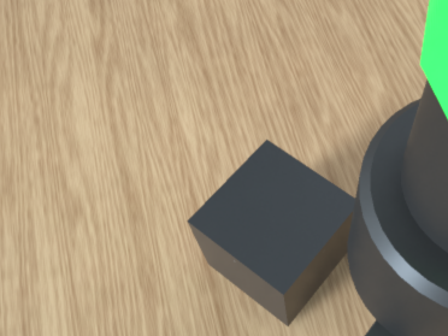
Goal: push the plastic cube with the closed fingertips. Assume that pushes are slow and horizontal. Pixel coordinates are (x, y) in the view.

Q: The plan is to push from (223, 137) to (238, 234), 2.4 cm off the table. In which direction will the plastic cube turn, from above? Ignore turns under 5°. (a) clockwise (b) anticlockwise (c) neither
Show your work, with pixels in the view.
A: In the view, it goes mostly down.
The center of mass is at (277, 235).
The push's line passes left of the center of mass.
Pushing down, left of the center of mass, turns it counterclockwise.
Answer: b
